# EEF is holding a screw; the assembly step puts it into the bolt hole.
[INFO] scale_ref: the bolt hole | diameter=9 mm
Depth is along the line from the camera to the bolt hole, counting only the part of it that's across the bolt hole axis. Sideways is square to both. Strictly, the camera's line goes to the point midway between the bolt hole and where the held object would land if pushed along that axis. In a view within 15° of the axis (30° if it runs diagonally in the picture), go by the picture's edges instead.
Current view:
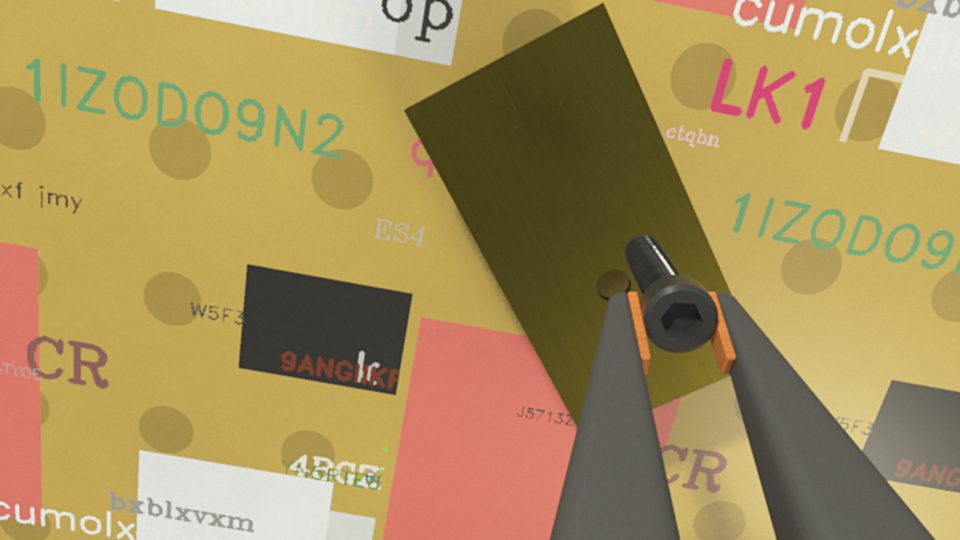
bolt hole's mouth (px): [613, 285]
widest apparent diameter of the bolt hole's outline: 35 px
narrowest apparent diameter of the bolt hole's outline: 32 px
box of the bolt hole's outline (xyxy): [596, 269, 631, 301]
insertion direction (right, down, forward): [0.02, -0.33, 0.94]
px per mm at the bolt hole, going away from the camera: 3.6
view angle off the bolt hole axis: 22 deg
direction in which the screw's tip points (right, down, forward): [0.06, -0.29, 0.95]
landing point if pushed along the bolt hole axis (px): [624, 223]
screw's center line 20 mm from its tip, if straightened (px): [661, 283]

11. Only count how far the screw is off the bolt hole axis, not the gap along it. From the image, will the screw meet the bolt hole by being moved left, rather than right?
Yes

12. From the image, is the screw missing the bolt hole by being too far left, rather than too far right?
No

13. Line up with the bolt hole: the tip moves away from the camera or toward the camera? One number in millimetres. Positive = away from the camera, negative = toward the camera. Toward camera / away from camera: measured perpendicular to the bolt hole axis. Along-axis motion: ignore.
13.8

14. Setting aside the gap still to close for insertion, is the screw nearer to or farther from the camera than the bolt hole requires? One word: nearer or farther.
nearer

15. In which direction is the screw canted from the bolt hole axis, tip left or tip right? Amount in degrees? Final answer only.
right, 1 deg

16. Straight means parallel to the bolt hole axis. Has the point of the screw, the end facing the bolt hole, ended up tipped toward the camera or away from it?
Away from it

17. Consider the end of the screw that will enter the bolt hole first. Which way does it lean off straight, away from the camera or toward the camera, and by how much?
Away from the camera, 3°
